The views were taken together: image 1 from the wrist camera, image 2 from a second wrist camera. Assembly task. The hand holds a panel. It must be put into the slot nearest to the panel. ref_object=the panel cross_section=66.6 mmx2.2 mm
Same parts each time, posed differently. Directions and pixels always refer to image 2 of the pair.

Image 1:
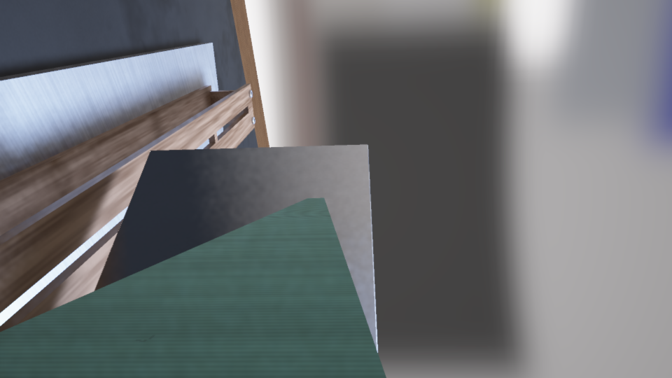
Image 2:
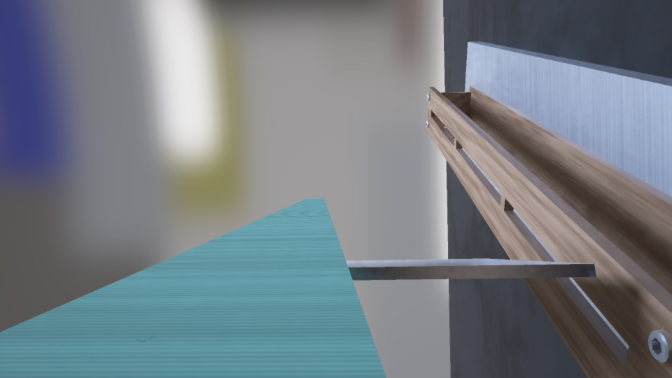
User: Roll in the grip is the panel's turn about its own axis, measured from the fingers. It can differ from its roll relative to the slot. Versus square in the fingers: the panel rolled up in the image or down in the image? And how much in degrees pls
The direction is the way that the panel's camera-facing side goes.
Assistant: up, 28°
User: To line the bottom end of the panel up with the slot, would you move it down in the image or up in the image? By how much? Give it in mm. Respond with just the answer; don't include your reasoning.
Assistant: up, 1.5 mm
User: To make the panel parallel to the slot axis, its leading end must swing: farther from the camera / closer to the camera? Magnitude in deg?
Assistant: 0°
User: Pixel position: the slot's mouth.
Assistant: (547, 258)
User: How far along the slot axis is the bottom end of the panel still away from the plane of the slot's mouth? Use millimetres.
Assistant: 6.4 mm

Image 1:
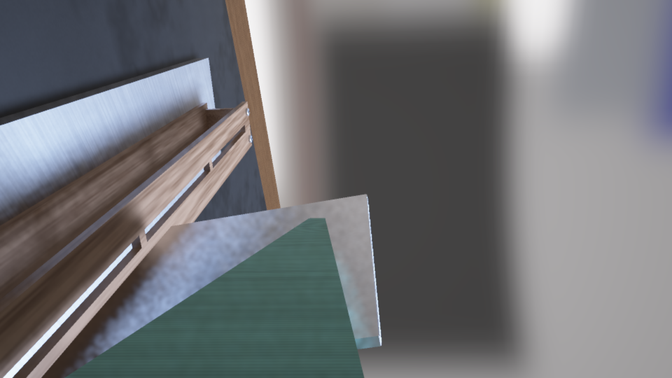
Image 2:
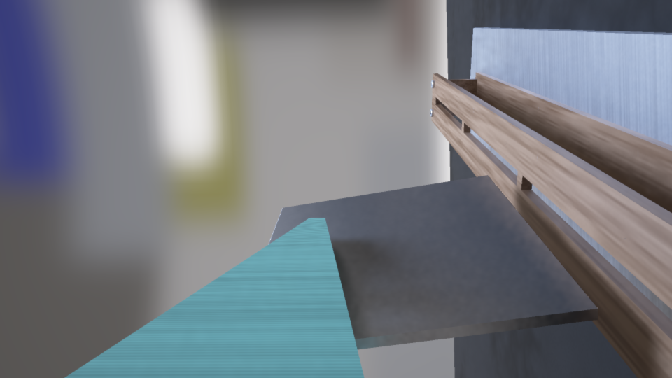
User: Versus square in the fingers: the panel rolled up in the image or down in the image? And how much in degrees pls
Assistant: 0°
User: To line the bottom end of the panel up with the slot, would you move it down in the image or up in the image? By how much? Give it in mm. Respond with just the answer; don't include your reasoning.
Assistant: down, 2.2 mm
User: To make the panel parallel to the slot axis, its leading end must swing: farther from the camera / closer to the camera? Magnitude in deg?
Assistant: farther, 4°
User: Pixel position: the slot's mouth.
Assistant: (577, 235)
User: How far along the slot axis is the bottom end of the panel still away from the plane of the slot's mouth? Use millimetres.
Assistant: 7.5 mm
